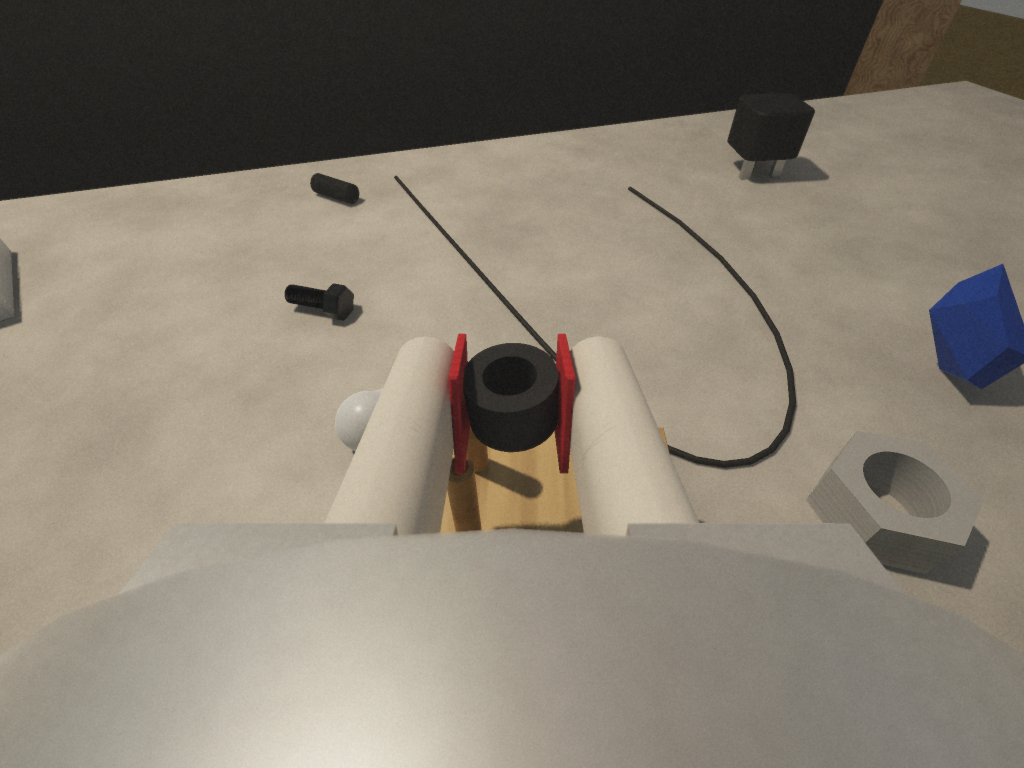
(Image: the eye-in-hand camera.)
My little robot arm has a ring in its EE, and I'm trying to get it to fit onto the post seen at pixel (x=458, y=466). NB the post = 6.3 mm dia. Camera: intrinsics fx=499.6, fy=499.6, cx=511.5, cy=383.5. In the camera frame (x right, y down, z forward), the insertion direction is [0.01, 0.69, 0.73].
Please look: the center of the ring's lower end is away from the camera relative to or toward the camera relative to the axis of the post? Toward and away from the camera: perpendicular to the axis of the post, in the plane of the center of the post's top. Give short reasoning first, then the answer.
Bottom at [514, 416], post at [458, 466]
Gap along the axis ≈ 6.1 mm
Pushed straight on, it lands at [514, 434]
Its miss has a component of 26.2 px away from the camera
Scale that way ≈ 3.89 px/mm
Offset = 26.2 / 3.89 = 6.7 mm
So: Away

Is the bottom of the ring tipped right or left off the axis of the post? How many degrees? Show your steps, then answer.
Bottom at [514, 416]
10 mm back along its center line: [510, 383]
If it were straight, that would be at [513, 383]
The difference has a component of 3.0 px left
At about 5.21 px/mm, that's 3.0 / 5.21 = 0.6 mm
Its top leans asin(0.6 / 10) = 3° that way, so its bottom points right
So: Right, 3°

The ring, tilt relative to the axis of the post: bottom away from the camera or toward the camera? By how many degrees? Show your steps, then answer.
If it were straight, the ring would be seen about 40° from end-on
It's seen about 40° from end-on
Its top leans 40 - 40 = 0°
So: 0°

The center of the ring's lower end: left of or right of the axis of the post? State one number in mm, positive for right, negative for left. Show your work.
Bottom at [514, 416], post at [458, 466]
Gap along the axis ≈ 6.1 mm
Pushed straight on, it lands at [514, 434]
Its miss has a component of 58.6 px right
Scale that way ≈ 4.78 px/mm
Offset = 58.6 / 4.78 = 12.3 mm
So: 12.3
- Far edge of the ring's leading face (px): [509, 385]
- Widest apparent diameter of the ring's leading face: 88 px
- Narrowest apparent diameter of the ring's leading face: 68 px
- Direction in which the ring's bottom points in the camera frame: [0.07, 0.69, 0.72]
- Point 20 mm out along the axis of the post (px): [447, 401]
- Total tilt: 3°
